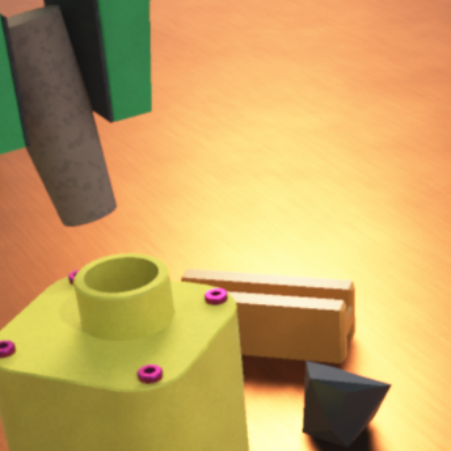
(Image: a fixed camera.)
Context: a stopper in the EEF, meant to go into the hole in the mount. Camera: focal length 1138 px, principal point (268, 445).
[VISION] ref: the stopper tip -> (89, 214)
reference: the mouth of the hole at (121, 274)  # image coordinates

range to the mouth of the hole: 22.5 cm
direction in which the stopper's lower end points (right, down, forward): [0.26, 0.83, 0.49]
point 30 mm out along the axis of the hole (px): (97, 124)
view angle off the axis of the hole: 63°
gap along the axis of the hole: 10 mm
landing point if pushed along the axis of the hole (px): (97, 259)

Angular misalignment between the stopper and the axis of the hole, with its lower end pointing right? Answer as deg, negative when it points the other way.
10

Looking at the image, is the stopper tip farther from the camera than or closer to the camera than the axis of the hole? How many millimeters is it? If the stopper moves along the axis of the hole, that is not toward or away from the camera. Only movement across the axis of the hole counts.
8 mm farther

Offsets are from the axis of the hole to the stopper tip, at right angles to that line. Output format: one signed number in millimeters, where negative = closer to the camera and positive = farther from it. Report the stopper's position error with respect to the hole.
8

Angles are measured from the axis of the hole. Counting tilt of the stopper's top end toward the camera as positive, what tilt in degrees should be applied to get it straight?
8°
